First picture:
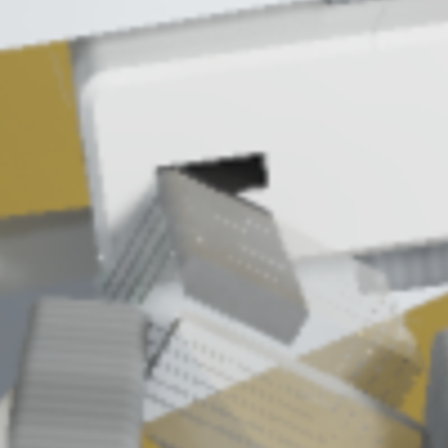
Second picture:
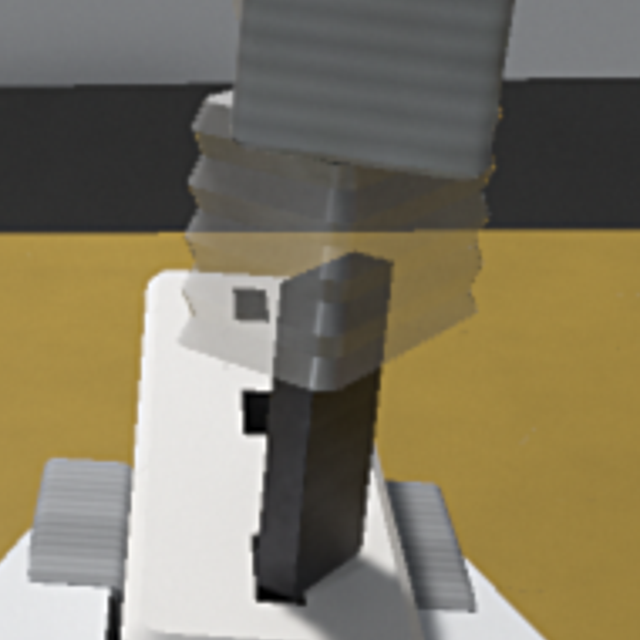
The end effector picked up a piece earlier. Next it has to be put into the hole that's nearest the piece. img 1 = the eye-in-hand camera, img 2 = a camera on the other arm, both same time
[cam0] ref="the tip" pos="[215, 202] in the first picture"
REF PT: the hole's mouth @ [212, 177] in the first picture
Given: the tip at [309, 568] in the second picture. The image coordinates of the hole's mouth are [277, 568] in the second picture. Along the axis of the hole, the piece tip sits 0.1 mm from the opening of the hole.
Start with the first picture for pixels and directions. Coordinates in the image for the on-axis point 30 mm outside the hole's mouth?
[272, 363]
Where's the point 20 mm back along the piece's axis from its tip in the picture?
[252, 320]
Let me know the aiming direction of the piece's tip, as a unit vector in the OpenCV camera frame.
[-0.11, -0.24, 0.96]
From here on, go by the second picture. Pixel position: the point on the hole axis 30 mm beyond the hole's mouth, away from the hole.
[325, 45]
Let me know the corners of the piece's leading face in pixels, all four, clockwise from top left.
[253, 585], [324, 536], [363, 551], [292, 602]
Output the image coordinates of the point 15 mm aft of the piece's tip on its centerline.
[333, 318]
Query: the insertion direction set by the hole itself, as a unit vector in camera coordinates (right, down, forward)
[-0.06, 0.96, 0.28]
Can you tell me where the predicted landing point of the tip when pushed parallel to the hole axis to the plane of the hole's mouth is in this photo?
[309, 570]
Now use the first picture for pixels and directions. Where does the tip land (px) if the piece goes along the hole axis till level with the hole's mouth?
[215, 201]
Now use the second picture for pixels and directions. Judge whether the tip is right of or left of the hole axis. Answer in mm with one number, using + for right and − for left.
1.8
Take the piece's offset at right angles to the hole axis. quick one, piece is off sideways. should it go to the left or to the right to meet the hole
to the left
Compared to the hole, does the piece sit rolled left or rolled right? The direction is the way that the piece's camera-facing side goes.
Left
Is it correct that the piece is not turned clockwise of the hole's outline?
No
